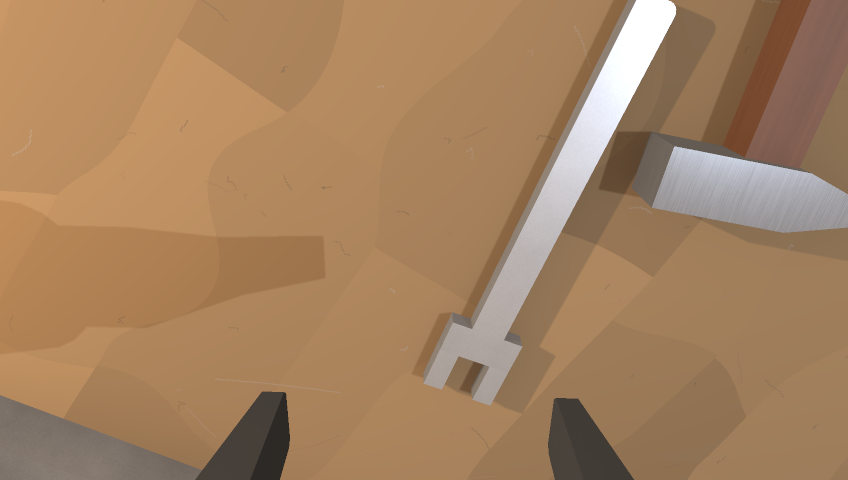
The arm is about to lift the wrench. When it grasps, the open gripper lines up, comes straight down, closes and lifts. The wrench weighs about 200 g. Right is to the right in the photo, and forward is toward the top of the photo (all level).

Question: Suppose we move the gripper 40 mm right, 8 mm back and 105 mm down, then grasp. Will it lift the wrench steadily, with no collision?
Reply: Yes.

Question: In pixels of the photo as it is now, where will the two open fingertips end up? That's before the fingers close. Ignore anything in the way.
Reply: (444, 260) and (598, 264)
